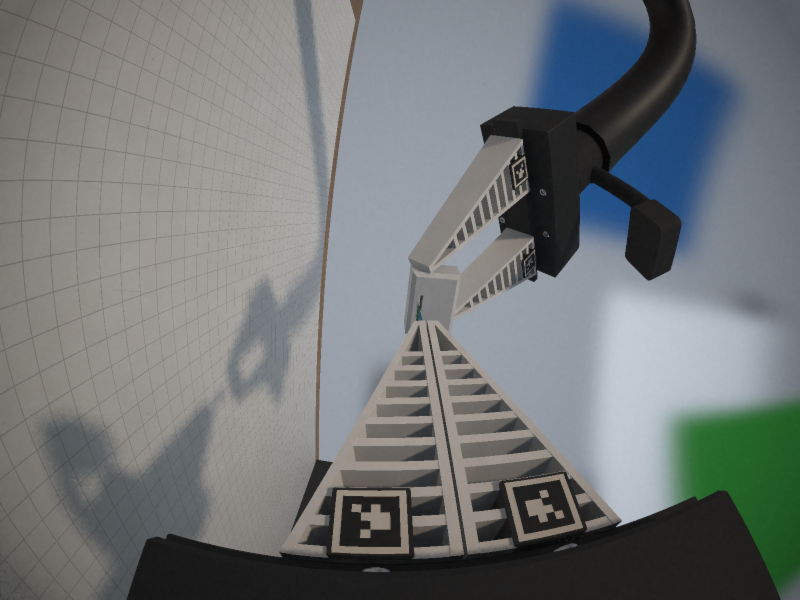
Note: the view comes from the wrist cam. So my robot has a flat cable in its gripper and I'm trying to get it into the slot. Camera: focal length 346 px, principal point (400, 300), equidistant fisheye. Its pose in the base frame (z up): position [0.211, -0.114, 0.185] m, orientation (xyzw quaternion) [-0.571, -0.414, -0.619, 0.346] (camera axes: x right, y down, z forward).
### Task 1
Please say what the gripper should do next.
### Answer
Tilt the flat cable's rear end 4° farther from the camera, pivoting on its tip. Shift the flat cable 3 mm right and 2 mm farther from the camera. Then guide it straight in.

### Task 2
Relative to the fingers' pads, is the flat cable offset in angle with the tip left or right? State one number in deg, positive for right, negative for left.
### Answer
-1

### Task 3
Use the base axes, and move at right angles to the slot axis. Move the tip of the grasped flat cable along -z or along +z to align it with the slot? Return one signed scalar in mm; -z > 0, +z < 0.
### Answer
-3

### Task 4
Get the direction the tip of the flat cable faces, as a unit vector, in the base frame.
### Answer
[0.08, 0.99, -0.08]

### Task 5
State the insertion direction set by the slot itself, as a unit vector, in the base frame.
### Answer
[0.00, 1.00, -0.08]

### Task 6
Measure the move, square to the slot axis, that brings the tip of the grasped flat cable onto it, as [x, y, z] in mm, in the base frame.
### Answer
[1.4, 0.3, 3.1]

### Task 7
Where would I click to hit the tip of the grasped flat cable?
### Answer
(416, 309)

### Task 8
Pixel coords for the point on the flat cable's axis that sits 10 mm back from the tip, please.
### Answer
(418, 317)

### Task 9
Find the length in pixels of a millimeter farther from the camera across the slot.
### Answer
1.7

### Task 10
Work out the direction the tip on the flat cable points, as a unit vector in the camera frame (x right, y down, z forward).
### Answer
[-0.04, -0.35, 0.94]

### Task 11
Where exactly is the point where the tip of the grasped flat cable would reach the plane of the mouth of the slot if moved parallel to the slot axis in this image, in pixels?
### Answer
(415, 300)
